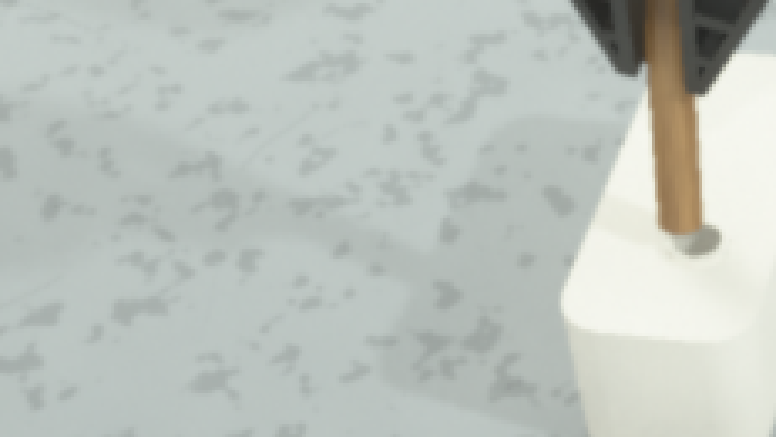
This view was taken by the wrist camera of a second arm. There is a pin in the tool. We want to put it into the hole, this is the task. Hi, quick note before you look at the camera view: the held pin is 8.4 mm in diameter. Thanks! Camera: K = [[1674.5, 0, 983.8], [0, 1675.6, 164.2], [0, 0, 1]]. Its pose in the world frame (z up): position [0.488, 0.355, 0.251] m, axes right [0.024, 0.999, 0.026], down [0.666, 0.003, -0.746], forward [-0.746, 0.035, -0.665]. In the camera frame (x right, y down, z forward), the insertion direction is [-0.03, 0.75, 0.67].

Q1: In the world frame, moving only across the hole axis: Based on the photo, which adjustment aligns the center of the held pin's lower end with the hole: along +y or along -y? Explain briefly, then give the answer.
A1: Move right ≈ 2.6 mm, along [-0.19, 0.98, 0.00]
Move to the far side ≈ -2.0 mm, along [-0.98, -0.19, 0.00]
y: 2.6 × 0.98 + -2.0 × -0.19 = 2.9 mm
Answer: +y

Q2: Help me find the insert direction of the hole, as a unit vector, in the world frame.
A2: [0.00, 0.00, -1.00]

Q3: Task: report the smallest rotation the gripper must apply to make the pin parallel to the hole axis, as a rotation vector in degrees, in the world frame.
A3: [1, 12, 0]

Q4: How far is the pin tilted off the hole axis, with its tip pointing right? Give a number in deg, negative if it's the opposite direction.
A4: -3

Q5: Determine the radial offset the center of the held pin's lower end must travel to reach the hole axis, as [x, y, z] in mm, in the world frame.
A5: [1.5, 3.0, 0.0]

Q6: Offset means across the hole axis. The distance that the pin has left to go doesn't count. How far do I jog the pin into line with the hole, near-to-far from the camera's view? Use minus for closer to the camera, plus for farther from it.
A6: -2.0 mm

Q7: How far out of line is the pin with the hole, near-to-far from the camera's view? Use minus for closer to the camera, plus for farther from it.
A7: +2.0 mm

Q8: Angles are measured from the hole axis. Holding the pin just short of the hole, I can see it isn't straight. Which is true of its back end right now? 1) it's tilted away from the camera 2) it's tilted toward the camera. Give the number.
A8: 1

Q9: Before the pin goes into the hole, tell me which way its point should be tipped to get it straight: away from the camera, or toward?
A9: Away

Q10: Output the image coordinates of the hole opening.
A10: (697, 239)

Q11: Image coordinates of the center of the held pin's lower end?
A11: (681, 224)

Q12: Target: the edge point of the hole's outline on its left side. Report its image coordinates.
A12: (672, 242)

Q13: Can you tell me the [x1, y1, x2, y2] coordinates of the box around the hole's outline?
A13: [672, 222, 722, 256]

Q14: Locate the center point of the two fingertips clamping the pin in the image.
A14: (665, 75)

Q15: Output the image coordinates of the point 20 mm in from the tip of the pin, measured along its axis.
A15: (674, 128)

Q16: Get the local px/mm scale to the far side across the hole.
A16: 3.8

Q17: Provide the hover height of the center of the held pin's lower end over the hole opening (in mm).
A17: 2.3

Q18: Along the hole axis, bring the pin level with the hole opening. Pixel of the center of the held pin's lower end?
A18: (682, 233)
